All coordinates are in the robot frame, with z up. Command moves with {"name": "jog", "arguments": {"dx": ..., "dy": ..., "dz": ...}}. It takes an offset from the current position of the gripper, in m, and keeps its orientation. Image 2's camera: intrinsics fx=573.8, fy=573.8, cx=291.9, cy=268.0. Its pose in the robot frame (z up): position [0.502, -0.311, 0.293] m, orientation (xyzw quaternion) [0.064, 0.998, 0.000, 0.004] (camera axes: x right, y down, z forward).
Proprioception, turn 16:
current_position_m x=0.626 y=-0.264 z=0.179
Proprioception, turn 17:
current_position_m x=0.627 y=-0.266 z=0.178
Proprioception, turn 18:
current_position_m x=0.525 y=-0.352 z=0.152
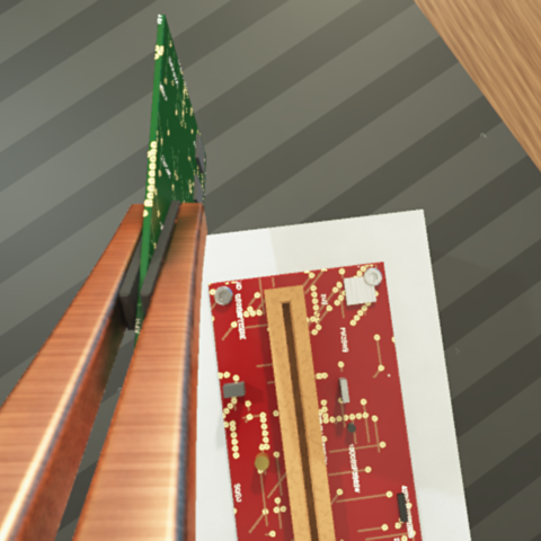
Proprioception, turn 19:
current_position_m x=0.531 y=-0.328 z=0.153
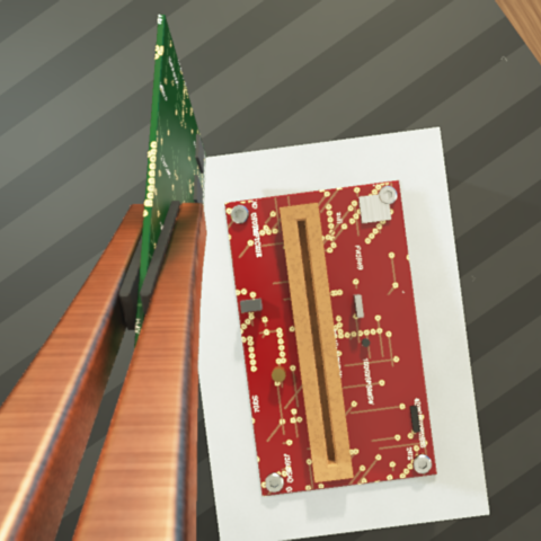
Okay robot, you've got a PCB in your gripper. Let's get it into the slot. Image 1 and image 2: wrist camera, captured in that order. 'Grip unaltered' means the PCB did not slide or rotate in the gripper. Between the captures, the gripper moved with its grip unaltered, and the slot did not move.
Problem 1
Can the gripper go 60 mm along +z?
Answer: {"name": "jog", "arguments": {"dx": 0.000, "dy": 0.000, "dz": 0.060}}

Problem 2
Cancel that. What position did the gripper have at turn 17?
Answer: x=0.627 y=-0.266 z=0.178

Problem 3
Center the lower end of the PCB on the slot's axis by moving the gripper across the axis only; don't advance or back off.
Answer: {"name": "jog", "arguments": {"dx": -0.035, "dy": 0.028, "dz": 0.000}}
